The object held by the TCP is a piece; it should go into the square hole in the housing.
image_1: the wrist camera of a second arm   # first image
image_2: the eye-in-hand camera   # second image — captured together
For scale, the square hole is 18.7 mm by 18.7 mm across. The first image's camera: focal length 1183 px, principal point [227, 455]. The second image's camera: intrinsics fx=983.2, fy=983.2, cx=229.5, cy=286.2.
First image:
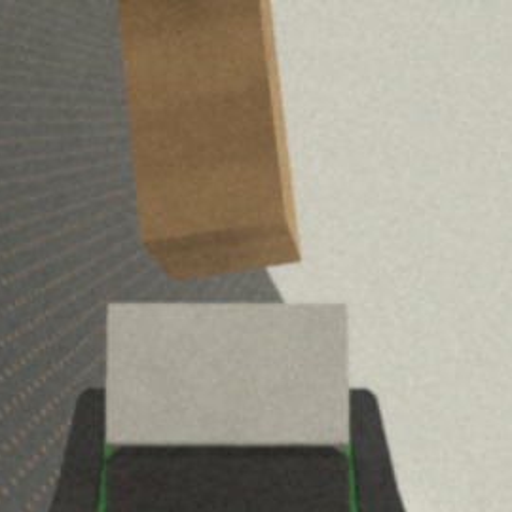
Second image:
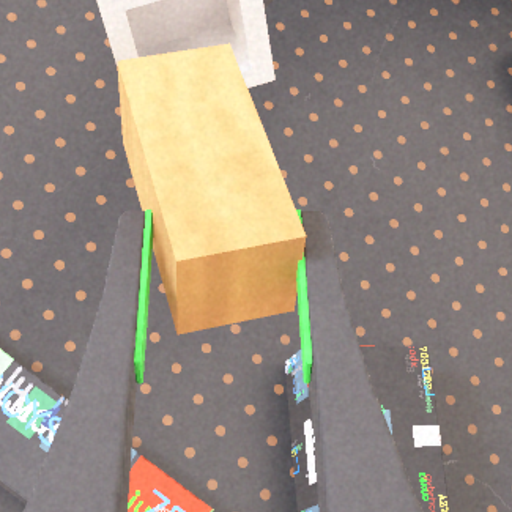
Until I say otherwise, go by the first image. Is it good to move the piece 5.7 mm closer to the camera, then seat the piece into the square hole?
No. Tilt the piece's rear end 6 degrees right, pivoting on its tip. Twist it 10 degrees counterclockwise, as seen from its rear end. Then make that move, and guide it straight in.
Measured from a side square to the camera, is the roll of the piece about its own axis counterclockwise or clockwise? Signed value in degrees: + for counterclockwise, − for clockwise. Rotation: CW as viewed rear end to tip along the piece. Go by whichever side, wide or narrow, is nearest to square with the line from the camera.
-8
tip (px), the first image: [225, 252]
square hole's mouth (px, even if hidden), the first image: [227, 332]
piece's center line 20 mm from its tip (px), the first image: [208, 105]
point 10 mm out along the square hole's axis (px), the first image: [227, 252]
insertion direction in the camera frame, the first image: [0.00, 0.99, -0.14]
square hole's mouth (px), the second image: [191, 41]
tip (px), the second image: [174, 94]
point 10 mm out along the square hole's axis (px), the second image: [205, 76]
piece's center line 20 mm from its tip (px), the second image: [205, 186]
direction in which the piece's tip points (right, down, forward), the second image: [-0.26, -0.79, 0.55]
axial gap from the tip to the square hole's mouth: 11.9 mm
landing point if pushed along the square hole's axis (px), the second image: [159, 52]
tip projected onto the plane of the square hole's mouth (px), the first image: [225, 343]
